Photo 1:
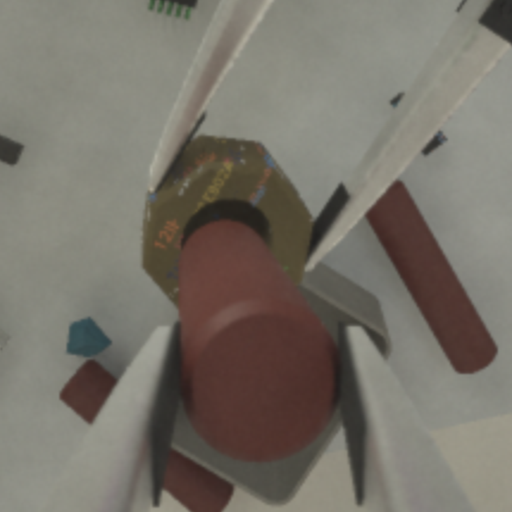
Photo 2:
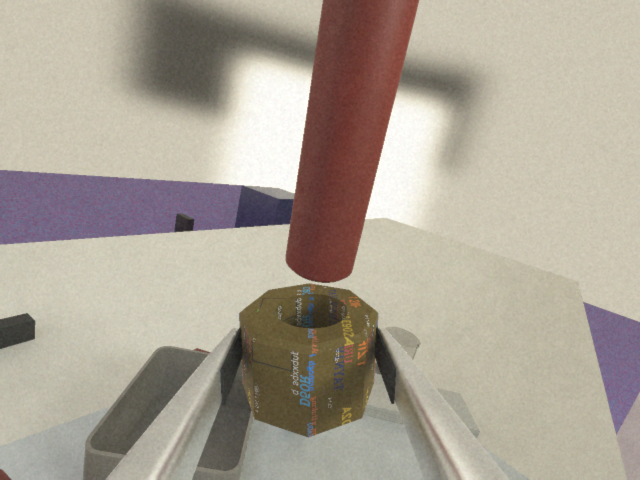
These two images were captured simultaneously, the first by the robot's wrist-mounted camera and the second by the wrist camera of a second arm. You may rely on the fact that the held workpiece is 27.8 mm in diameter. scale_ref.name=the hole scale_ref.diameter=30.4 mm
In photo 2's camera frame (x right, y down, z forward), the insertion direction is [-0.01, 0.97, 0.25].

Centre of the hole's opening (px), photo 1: (227, 242)
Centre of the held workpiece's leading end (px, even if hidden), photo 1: (224, 265)
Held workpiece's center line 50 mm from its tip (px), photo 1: (236, 301)
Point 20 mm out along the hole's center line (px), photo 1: (234, 267)
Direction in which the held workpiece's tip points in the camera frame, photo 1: [-0.13, 0.01, 0.99]
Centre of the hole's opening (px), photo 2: (311, 309)
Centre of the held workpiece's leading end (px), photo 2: (318, 266)
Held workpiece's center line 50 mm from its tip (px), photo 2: (342, 143)
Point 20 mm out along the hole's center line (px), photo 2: (312, 264)
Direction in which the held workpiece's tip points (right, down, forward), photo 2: [-0.17, 0.89, 0.42]
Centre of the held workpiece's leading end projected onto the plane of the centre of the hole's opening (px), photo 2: (317, 307)
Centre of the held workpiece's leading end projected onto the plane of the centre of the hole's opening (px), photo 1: (218, 242)
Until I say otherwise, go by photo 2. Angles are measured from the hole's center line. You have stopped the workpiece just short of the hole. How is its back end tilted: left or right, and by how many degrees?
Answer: Right, 9°
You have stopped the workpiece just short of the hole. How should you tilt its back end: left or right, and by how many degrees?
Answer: Left, 9°
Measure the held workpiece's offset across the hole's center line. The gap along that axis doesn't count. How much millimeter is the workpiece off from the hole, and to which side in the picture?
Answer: 3 mm to the right
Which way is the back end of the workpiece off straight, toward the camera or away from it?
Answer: Toward the camera, by 11°.
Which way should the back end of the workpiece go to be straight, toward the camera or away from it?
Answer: Away from the camera, by 11°.
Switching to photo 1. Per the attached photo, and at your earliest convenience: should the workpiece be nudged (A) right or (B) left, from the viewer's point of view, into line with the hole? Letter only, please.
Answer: A
